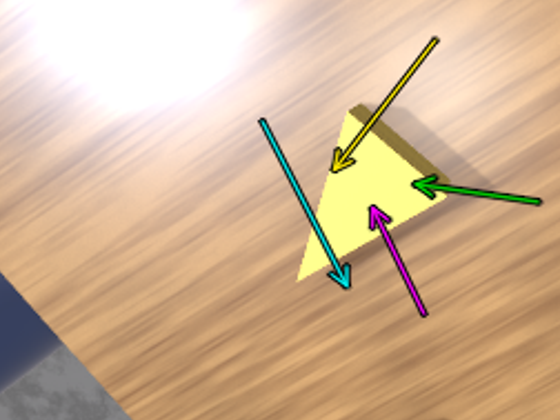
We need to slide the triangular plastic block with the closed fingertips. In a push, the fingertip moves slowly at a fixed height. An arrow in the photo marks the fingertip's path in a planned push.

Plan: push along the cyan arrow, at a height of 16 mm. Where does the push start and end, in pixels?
From [262, 120] to [346, 285]

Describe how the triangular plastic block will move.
It slides, and turns counterclockwise by about 40° (seen from above).
